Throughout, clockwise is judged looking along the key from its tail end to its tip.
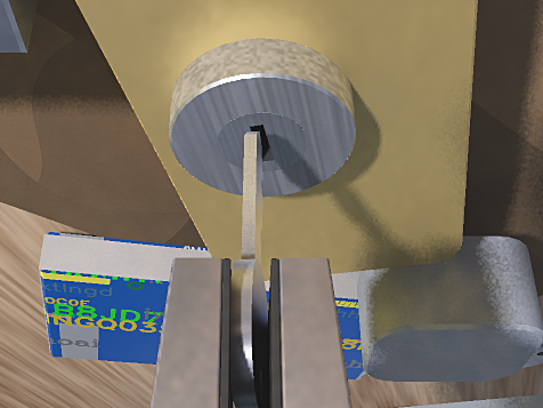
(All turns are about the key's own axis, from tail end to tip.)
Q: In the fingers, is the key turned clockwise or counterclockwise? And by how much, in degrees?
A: 7 degrees counterclockwise
